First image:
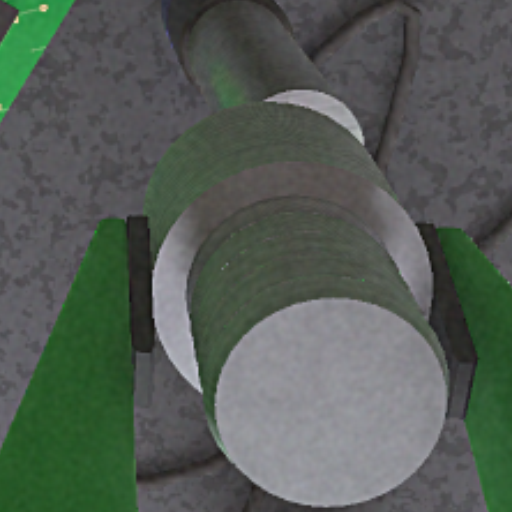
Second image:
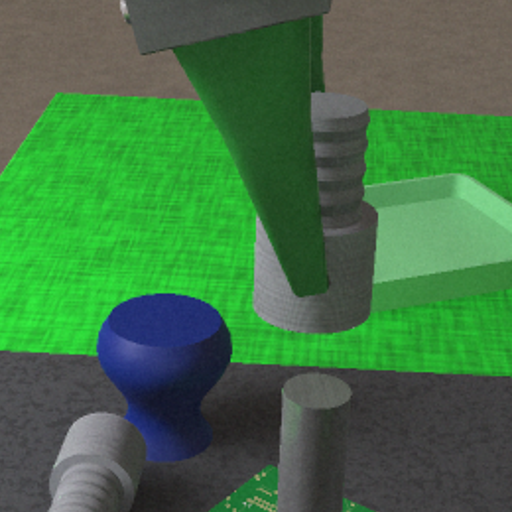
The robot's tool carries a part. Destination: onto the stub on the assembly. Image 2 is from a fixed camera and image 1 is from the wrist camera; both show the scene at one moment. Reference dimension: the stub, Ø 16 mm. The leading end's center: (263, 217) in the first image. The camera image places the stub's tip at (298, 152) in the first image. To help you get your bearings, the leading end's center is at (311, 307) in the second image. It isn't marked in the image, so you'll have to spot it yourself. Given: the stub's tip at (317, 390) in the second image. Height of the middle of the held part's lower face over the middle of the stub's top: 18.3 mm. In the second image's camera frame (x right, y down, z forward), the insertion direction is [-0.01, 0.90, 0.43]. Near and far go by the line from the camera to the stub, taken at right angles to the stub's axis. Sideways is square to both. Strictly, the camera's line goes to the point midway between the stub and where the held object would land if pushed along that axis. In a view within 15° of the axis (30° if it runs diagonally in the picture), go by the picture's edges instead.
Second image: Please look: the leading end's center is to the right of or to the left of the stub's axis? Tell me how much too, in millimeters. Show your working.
Leading end at (311, 307), stub at (317, 390)
Gap along the axis ≈ 18.3 mm
Pushed straight on, it lands at (307, 375)
Its miss has a component of 10.6 px left
Scale that way ≈ 4.23 px/mm
Offset = 10.6 / 4.23 = 2.5 mm
Final answer: 2.5 mm left
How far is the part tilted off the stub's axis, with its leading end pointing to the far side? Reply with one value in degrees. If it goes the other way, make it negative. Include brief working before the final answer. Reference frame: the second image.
Leading end at (311, 307)
30 mm back along its center line: (318, 187)
If it were straight, that would be at (318, 189)
The difference has a component of 1.4 px to the far side
At about 1.7 px/mm, that's 1.4 / 1.7 = 0.8 mm
Its back end leans asin(0.8 / 30) = 2° that way, so its leading end points to the near side
Final answer: -2
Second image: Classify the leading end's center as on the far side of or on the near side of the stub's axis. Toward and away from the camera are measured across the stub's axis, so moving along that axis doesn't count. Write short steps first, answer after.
The second image: leading end at (311, 307), stub at (317, 390)
The first image: leading end at (263, 217), stub at (298, 152)
Let g be the gap along the axis, d the offset away from the second image's camera, and s the offset to the right in the second image
s ≈ -2.5 mm
In the second image it looks 19.2 mm out along the axis: 0.86 g + 0.52 d = 19.2
In the first image it looks -7.1 mm across the axis (right is positive): -0.86 d + 0.51 s = -7.1
Solving: g = 18.2 mm, d = 6.8 mm
Final answer: far side
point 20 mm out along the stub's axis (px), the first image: (327, 200)
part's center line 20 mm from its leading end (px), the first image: (285, 279)
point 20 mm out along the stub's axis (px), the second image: (322, 315)
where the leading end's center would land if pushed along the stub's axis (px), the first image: (243, 172)
